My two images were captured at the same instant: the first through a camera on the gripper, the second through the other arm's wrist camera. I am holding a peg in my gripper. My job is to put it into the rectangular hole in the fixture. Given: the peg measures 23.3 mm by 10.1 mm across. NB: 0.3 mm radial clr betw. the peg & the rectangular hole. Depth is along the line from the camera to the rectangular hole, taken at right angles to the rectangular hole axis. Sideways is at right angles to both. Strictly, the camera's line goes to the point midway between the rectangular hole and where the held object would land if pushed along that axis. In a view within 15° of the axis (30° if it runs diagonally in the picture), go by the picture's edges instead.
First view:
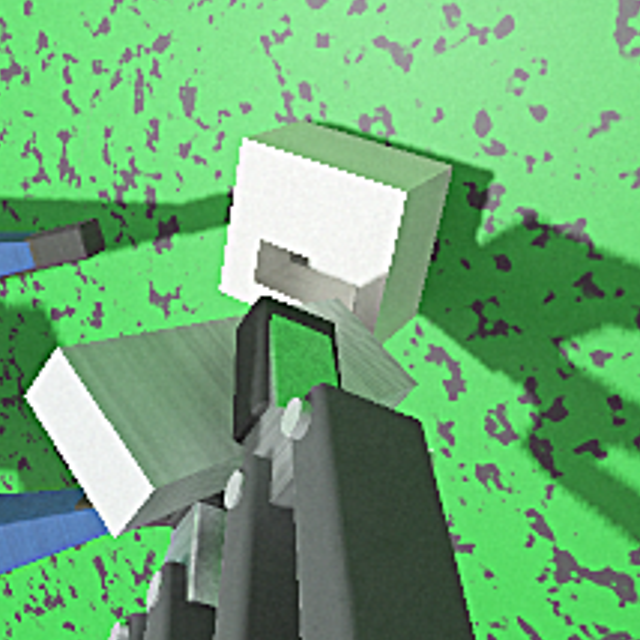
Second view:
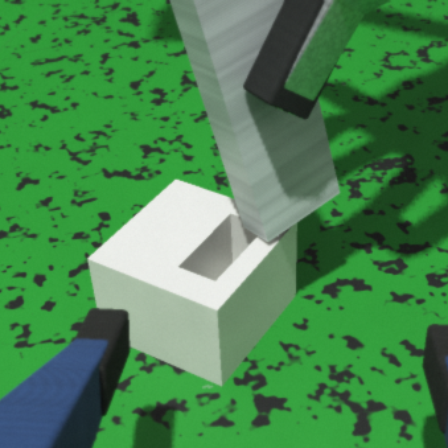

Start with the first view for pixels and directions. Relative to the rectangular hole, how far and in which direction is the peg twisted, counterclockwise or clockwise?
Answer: It's twisted 22° clockwise.
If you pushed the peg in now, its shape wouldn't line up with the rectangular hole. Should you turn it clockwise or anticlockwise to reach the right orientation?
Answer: Turn it anticlockwise.
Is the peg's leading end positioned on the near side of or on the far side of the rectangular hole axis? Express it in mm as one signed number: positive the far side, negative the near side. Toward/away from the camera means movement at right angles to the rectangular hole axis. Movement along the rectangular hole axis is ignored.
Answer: -2.6
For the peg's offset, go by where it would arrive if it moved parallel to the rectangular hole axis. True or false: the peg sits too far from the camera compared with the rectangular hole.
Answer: False
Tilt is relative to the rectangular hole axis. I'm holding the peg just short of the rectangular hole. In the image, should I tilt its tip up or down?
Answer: Up
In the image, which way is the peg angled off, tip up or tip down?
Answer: Tip down
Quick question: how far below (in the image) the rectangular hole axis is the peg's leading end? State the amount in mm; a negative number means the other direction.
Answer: 19.6
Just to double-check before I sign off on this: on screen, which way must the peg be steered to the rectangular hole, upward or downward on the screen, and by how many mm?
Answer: Upward, 19.6 mm
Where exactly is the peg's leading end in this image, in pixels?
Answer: (362, 356)
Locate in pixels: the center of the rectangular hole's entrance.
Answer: (303, 279)
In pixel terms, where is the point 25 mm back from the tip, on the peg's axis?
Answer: (295, 376)
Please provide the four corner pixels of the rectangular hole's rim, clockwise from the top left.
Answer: (259, 237), (359, 277), (349, 323), (252, 281)
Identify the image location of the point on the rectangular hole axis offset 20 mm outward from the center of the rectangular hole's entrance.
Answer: (252, 311)
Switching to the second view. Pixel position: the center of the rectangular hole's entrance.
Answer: (223, 245)
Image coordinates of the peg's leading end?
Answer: (292, 209)
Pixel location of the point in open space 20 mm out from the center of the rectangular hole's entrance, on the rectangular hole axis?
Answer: (219, 177)
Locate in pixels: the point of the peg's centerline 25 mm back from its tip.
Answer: (268, 123)
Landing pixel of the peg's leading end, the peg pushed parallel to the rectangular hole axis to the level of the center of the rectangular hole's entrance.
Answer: (291, 219)
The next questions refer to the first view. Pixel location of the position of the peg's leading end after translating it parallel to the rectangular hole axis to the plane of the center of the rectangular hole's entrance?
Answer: (368, 351)
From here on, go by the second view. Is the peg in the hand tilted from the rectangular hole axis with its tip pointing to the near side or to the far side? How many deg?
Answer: Near side, 1°
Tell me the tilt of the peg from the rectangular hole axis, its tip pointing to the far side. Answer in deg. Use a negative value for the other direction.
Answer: -1
